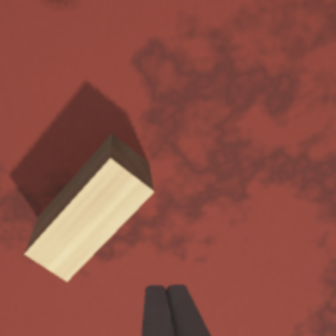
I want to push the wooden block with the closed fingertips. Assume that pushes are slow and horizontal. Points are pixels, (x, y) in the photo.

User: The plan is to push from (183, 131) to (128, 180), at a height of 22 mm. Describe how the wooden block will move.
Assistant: It slides along with almost no turn.
